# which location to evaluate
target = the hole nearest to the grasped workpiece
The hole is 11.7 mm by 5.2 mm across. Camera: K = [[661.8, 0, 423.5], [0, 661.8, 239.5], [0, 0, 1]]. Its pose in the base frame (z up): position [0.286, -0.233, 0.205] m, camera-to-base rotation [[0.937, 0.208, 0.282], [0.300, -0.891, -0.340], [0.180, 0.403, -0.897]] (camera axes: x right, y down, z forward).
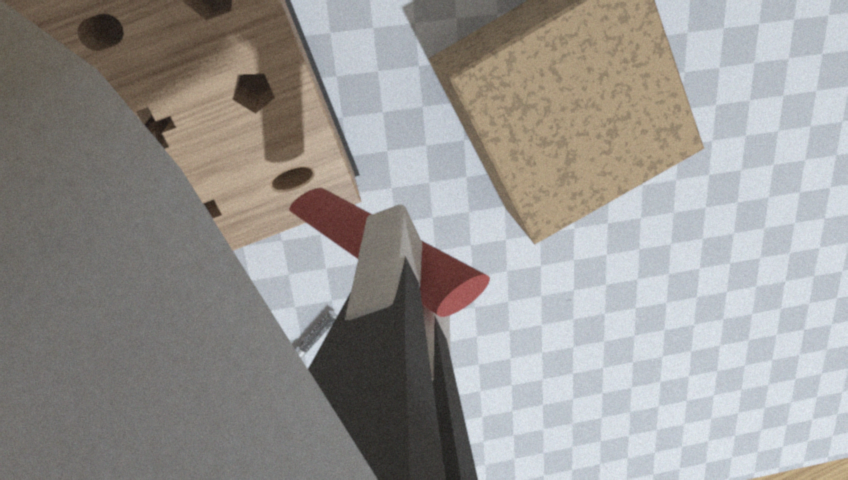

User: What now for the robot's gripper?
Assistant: Tilt the grasped workpiece's back end 18° left and 8° away from the camera, pivoting on its tip. Turn it 5° clockwise, as seen from its back end. Move the grasped workpiece 3.6 mm left. Then slide it straight in.
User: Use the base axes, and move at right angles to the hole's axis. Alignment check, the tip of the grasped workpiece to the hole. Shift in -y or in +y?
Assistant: -y
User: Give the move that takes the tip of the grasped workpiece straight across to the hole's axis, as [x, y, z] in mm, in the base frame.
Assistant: [-3.5, -0.8, 0.0]
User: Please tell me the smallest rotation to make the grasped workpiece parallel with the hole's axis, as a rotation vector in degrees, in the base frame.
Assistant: [12, -15, 0]
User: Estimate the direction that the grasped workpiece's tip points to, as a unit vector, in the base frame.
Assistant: [-0.26, -0.21, -0.94]
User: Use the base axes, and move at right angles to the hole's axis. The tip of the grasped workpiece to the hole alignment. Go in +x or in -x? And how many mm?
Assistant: -x, 3.5 mm
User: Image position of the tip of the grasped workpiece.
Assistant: x=307, y=200
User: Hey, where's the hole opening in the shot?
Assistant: x=292, y=179
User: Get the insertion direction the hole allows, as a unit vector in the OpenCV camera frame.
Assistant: [-0.18, -0.40, 0.90]
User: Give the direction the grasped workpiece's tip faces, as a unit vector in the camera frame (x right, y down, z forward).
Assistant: [-0.47, -0.25, 0.84]
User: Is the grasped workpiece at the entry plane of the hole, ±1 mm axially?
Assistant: no
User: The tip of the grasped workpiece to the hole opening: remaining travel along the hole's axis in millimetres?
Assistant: 16.2 mm
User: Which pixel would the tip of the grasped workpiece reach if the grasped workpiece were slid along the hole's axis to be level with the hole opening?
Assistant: x=305, y=179
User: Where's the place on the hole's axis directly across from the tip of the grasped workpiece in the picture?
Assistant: x=292, y=199
